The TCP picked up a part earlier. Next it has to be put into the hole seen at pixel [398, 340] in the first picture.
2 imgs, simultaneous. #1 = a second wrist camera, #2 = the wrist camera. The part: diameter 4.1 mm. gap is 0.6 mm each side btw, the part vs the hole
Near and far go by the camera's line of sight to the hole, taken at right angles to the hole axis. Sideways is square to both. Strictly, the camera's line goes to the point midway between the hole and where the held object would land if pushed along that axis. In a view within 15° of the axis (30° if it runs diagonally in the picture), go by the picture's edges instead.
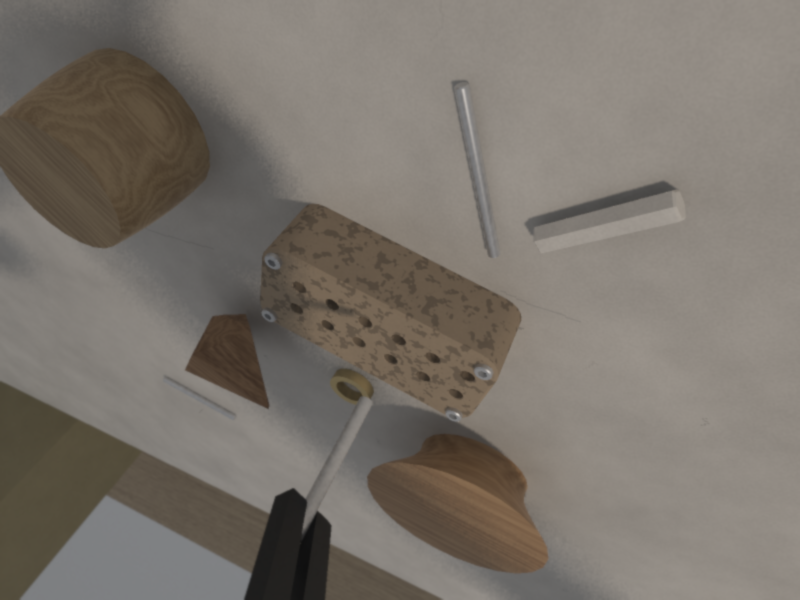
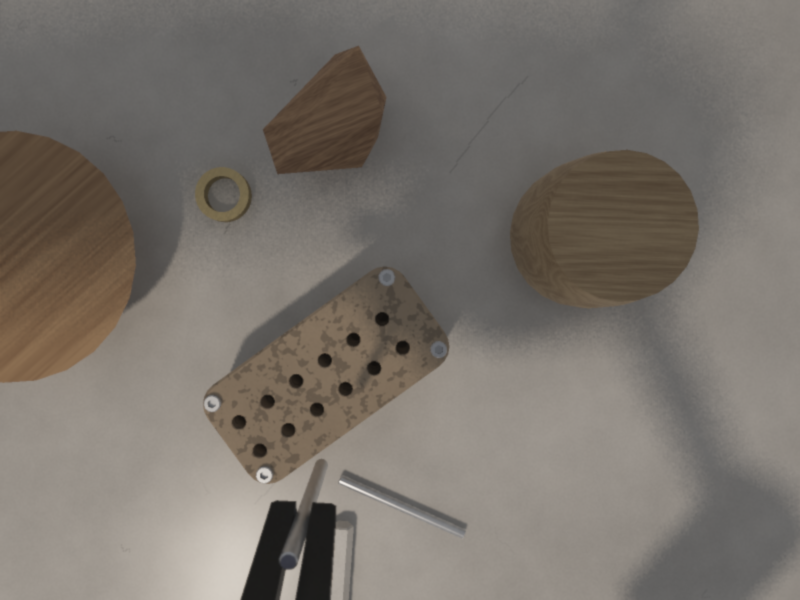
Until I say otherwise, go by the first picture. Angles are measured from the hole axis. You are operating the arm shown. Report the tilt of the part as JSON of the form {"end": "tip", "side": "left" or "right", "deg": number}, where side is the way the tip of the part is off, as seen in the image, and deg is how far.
{"end": "tip", "side": "left", "deg": 1.9}

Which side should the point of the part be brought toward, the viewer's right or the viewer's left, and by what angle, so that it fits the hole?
The viewer's right, 1.9°

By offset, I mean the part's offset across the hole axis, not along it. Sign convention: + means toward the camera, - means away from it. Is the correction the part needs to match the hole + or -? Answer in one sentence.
The correction is -.

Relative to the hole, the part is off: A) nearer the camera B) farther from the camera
A

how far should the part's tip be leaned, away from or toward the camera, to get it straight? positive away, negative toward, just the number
-2.2°

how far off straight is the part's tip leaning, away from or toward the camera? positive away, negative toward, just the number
+2.2°

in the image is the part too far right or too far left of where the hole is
too far right

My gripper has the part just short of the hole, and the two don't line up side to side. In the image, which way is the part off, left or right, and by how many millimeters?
Right, 0.7 mm

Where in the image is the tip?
[366, 400]

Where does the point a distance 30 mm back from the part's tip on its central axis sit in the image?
[318, 491]

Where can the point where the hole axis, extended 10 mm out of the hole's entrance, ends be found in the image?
[385, 362]

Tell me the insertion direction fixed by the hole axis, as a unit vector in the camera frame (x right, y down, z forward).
[0.42, -0.66, 0.62]

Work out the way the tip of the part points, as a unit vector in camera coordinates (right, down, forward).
[0.39, -0.66, 0.65]

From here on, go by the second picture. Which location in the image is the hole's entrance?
[316, 409]

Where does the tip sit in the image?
[321, 464]

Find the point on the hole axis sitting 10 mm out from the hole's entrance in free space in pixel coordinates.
[313, 416]

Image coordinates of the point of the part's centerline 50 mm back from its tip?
[293, 546]

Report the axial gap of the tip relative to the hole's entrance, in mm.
31.4 mm

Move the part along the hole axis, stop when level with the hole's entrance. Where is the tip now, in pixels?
[331, 437]

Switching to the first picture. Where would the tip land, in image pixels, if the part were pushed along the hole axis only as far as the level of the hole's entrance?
[410, 324]
